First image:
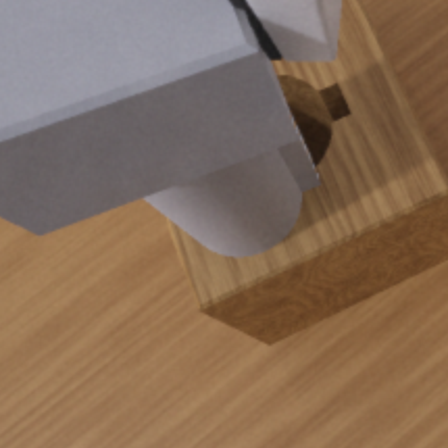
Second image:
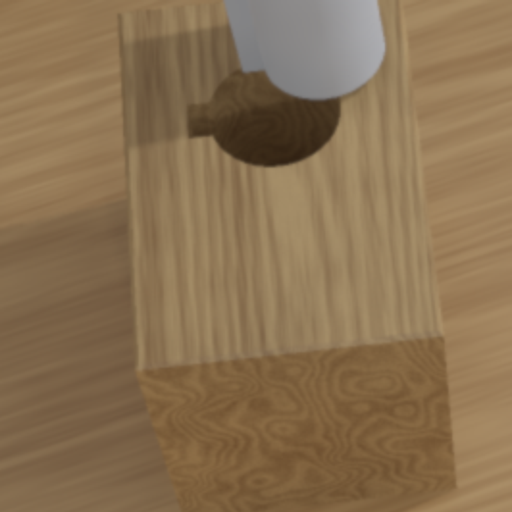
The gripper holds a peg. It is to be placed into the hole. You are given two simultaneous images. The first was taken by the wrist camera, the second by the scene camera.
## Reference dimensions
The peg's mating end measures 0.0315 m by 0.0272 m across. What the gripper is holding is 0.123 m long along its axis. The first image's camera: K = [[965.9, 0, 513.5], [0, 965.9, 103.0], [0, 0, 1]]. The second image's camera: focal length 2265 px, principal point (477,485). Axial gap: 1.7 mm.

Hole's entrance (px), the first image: (272,130)
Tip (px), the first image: (243,199)
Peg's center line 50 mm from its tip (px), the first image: (192,139)
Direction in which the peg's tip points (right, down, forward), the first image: [-0.08, 0.31, 0.95]
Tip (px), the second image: (323,51)
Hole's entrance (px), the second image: (274,112)
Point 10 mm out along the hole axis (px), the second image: (269,83)
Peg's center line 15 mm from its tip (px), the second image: (313,4)
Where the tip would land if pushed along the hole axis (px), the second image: (324,56)
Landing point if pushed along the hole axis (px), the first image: (245,201)
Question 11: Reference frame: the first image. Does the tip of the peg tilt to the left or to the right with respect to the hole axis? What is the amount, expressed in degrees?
Left, 4°
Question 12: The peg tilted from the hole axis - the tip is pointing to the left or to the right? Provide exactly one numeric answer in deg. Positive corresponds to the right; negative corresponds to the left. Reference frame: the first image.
-4
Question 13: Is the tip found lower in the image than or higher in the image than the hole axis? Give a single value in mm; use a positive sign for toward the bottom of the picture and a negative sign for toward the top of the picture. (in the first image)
17.6
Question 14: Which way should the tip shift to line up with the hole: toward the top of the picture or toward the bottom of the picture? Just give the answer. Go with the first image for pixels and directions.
Up
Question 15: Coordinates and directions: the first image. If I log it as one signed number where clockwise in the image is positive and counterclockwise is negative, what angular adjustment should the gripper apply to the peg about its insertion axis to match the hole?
-3°
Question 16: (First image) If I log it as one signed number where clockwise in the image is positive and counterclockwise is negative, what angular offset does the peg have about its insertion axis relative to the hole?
3°
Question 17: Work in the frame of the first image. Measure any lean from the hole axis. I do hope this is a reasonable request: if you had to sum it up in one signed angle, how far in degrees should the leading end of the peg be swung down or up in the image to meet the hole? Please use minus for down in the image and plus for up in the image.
-2°
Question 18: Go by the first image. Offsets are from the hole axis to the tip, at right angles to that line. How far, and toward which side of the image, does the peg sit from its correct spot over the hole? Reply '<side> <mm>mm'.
left 4.8mm
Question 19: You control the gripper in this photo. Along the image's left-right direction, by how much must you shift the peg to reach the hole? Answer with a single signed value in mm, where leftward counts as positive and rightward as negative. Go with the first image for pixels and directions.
-4.8 mm
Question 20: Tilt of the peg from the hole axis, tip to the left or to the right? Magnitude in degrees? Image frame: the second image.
Right, 3°
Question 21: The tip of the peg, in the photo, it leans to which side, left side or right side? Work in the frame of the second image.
right
